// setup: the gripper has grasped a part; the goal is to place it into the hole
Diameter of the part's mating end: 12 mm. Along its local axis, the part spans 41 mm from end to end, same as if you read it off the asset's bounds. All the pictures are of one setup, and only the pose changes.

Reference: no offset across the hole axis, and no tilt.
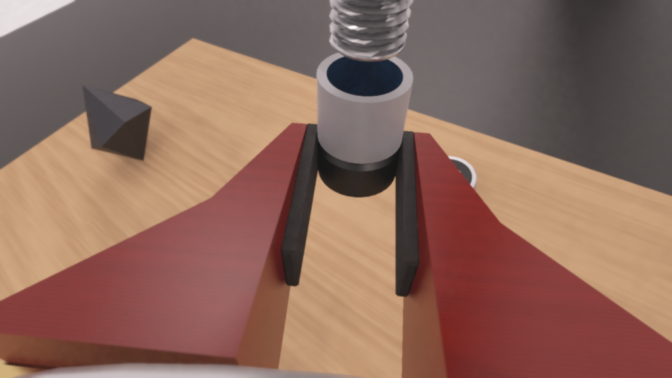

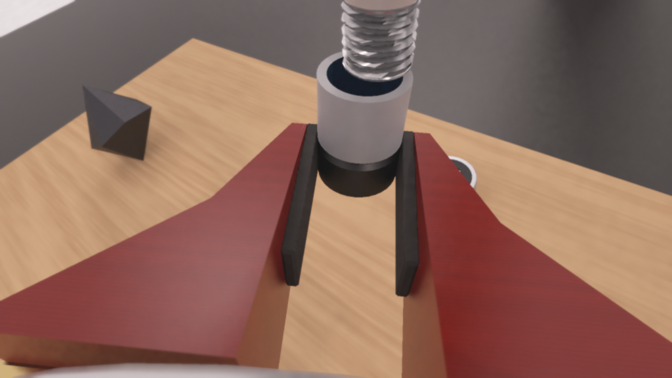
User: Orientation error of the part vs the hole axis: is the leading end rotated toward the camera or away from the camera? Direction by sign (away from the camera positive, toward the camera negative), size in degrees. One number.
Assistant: 1

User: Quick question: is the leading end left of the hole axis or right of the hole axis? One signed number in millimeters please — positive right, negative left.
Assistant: 2.0

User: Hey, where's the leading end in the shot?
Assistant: [377, 63]

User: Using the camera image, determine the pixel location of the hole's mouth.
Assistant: [364, 73]

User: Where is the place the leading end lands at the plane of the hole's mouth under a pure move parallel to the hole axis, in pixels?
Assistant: [377, 66]

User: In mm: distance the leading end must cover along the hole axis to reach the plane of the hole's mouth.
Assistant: 0.5 mm

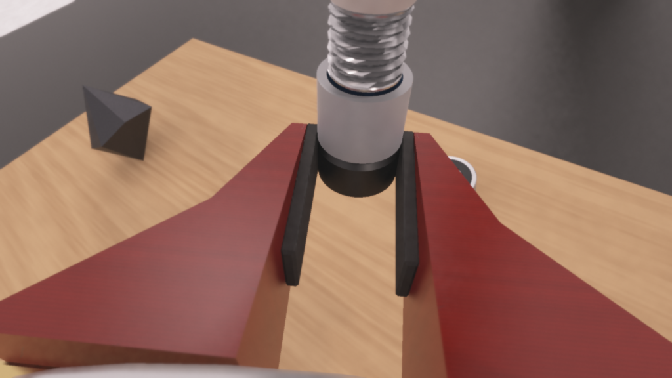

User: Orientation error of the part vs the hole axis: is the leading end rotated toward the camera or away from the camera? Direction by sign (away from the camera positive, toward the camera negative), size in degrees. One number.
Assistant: 0

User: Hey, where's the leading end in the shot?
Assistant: [365, 72]

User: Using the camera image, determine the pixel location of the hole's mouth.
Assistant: [364, 73]

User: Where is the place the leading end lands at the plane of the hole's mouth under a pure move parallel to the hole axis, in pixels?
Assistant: [364, 84]

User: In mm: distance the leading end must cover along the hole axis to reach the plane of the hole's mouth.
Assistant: 2.2 mm

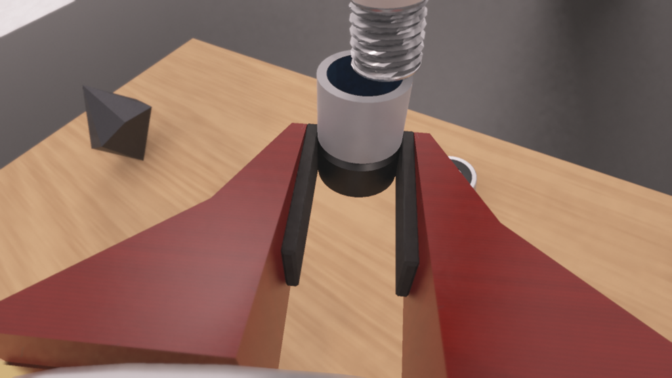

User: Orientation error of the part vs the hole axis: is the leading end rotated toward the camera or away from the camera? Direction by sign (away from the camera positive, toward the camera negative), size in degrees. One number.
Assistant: 0

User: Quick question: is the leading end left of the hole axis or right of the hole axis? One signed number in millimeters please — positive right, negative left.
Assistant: 3.4

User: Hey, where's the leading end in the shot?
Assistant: [386, 64]

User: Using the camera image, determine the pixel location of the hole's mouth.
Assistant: [364, 73]

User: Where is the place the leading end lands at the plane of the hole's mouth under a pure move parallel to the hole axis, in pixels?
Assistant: [385, 67]

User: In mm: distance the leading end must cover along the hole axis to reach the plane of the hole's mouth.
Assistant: 0.6 mm

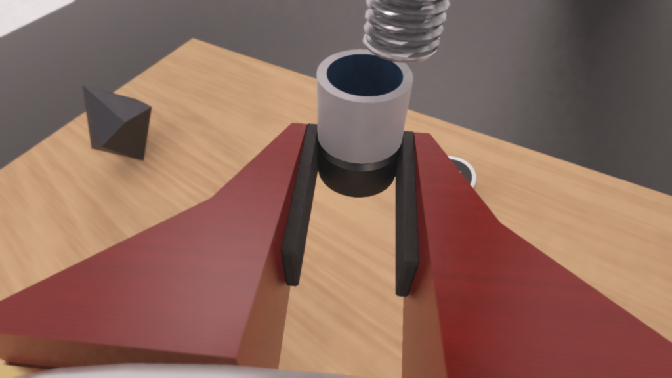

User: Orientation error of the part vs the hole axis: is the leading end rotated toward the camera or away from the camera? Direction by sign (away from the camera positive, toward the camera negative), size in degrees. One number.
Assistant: -2

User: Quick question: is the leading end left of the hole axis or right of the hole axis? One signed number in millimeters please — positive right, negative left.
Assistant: 5.1

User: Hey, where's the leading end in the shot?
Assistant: [399, 45]

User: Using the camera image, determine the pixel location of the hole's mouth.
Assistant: [364, 73]

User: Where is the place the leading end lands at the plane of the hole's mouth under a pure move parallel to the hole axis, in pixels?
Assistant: [395, 75]

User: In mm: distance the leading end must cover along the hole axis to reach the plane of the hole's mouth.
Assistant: 5.3 mm

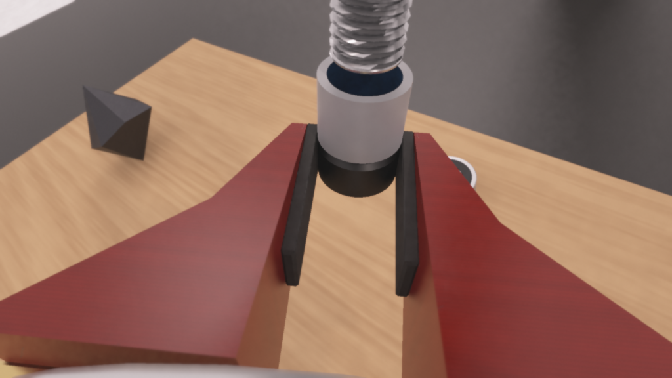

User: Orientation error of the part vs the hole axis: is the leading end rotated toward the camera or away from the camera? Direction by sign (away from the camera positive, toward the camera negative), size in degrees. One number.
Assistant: 0

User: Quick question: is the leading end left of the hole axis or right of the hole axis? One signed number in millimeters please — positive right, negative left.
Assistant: 0.0

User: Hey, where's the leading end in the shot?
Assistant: [366, 55]

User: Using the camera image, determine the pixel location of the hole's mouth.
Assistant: [364, 73]

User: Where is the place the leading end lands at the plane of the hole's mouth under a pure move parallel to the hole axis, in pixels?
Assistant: [364, 73]

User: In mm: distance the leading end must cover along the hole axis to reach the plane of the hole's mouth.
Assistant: 3.3 mm

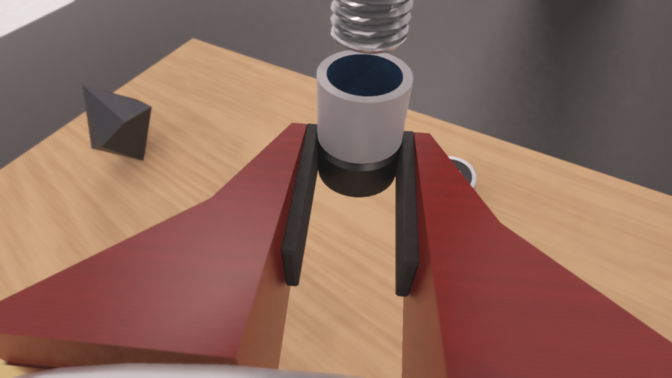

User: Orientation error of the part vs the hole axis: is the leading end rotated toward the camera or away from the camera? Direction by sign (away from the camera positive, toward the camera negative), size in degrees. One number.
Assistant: 0

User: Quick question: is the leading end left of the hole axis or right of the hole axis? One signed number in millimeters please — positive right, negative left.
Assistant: 0.1

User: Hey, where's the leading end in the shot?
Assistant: [368, 35]

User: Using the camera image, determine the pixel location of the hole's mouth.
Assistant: [364, 73]

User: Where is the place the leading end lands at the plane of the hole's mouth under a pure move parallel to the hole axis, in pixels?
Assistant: [365, 74]

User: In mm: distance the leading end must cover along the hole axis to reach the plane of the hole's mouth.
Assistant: 6.8 mm

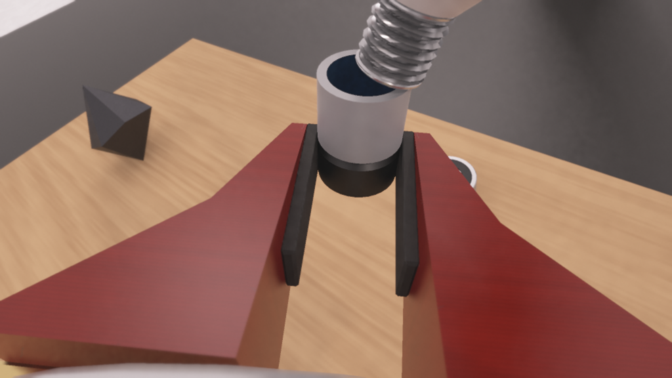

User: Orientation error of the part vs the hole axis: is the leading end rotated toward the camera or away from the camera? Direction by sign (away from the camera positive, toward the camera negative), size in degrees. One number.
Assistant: -3

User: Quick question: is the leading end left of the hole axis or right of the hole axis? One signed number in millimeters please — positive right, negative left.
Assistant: 3.8

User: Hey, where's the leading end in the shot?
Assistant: [388, 69]

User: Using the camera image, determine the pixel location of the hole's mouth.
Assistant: [364, 73]

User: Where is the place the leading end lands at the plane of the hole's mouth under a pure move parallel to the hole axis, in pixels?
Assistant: [387, 77]

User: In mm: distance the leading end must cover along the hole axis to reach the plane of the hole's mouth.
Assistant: 1.6 mm
